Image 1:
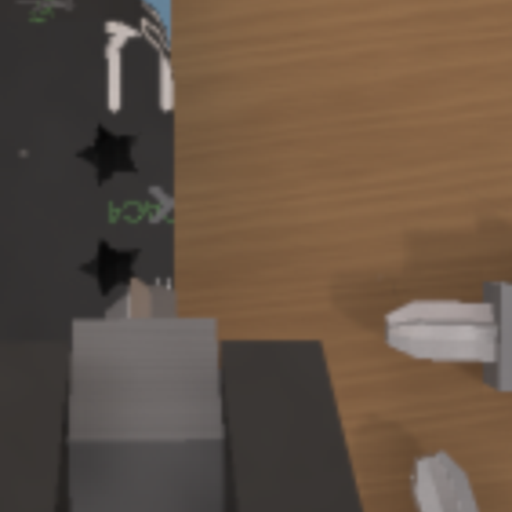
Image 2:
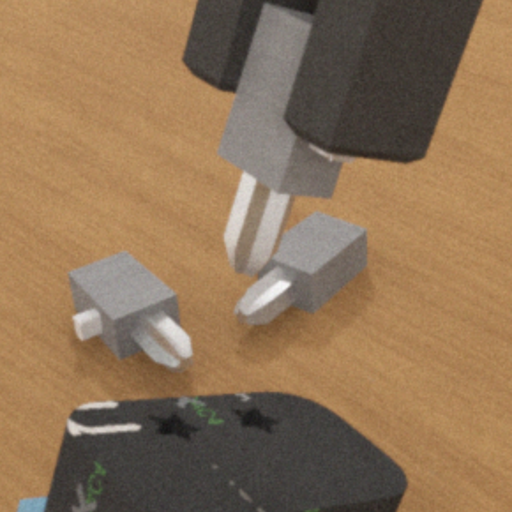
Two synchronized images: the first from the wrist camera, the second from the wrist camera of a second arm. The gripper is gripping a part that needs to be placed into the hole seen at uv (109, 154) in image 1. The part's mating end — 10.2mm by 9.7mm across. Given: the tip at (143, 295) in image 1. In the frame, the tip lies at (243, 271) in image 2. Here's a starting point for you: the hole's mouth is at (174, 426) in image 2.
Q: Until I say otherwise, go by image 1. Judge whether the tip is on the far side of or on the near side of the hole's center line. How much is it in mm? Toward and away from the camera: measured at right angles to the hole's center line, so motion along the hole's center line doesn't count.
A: 9.2 mm to the far side
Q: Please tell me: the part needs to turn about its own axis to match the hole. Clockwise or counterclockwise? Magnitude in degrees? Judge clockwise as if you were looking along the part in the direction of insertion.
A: 0 degrees
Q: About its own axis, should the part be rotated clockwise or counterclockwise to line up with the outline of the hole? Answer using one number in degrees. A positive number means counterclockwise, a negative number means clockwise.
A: 0
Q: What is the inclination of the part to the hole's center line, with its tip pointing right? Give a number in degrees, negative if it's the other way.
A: 0
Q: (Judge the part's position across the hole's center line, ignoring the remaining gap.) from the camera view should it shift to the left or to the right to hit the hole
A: to the left
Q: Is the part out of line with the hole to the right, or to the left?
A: right
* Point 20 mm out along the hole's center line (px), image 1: (107, 207)
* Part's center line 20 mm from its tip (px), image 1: (144, 369)
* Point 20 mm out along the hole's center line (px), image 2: (204, 330)
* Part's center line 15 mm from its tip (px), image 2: (268, 193)
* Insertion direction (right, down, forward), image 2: [-0.31, 0.85, 0.42]
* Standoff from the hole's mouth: 29.3 mm
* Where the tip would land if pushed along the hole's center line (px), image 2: (199, 409)
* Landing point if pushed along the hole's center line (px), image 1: (142, 208)
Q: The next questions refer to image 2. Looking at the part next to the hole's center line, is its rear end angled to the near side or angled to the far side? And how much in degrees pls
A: 0 degrees
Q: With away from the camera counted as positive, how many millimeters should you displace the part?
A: -10.0 mm
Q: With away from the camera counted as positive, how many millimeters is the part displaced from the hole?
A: 10.0 mm
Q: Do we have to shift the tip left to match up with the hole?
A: Yes
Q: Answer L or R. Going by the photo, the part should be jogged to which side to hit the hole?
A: L
